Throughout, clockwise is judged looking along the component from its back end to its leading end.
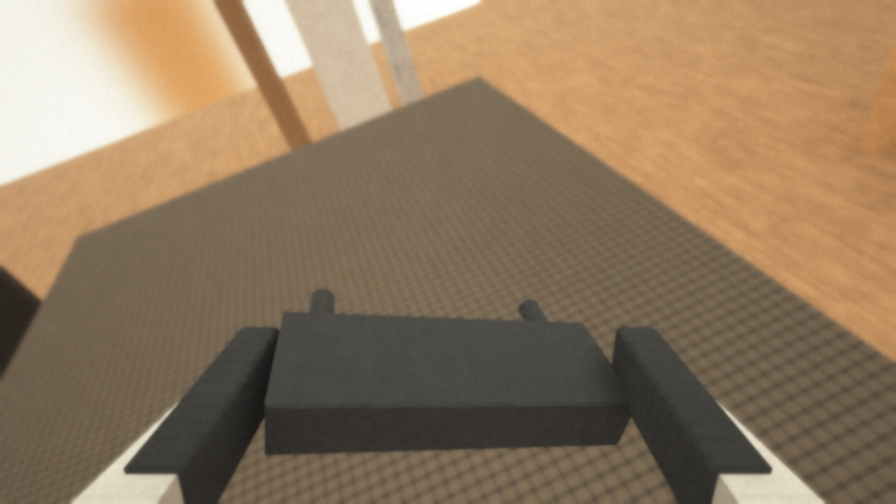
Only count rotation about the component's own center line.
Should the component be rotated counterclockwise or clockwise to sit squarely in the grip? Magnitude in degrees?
counterclockwise, 10°

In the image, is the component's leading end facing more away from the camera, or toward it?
away
